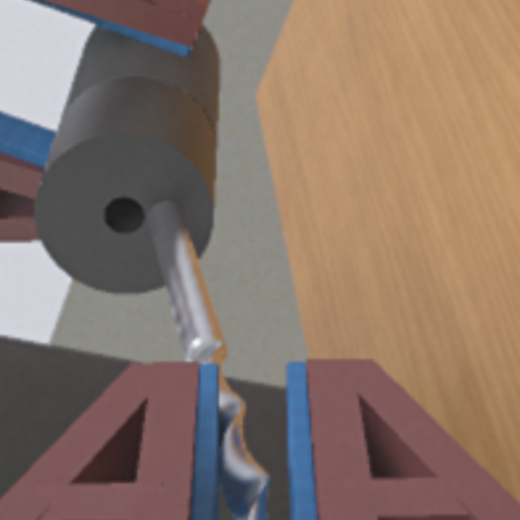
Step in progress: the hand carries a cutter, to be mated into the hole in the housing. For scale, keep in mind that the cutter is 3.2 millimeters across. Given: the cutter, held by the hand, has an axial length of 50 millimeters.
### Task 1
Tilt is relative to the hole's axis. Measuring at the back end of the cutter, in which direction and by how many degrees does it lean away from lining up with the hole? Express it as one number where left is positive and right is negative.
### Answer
-11°
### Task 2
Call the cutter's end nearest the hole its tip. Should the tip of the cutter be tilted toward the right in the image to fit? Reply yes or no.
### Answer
yes
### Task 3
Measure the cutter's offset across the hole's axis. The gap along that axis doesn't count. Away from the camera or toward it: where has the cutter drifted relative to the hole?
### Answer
Toward it
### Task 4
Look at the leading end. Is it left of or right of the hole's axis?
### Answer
Right
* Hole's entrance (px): [124, 215]
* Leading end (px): [164, 215]
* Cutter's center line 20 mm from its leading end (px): [201, 337]
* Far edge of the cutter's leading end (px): [162, 230]
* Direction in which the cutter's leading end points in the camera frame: [-0.21, -0.31, 0.93]
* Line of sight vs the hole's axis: 28 degrees
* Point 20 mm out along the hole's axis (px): [102, 337]
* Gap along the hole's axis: 0.4 mm
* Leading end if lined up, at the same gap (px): [123, 217]
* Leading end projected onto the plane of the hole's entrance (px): [164, 213]
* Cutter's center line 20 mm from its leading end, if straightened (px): [150, 337]
